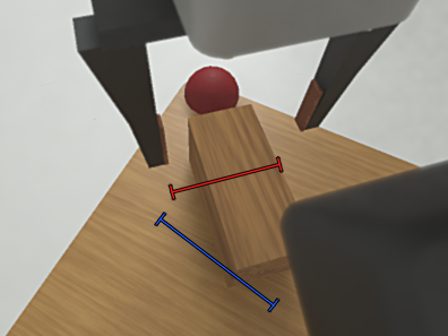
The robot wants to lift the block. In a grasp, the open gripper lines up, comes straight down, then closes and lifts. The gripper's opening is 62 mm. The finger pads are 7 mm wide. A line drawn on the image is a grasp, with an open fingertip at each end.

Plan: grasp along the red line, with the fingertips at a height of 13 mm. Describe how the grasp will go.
It's held firmly, and lifts cleanly.
